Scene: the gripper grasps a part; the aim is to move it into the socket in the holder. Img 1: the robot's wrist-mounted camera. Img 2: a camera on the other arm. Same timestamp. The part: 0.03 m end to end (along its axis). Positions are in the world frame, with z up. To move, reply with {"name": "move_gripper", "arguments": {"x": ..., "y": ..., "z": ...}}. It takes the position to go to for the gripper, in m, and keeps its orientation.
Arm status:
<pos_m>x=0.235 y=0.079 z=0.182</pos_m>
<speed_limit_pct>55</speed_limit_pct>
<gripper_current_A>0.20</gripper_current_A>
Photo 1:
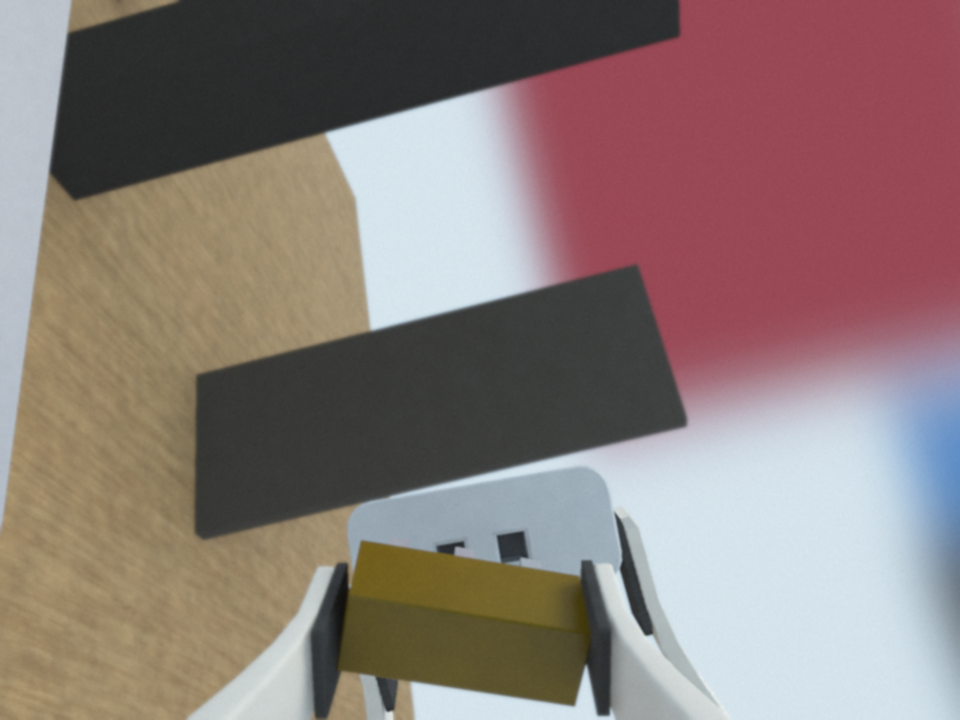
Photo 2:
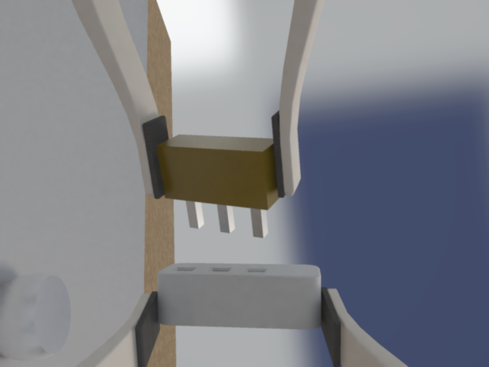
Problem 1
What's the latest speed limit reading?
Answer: 55%
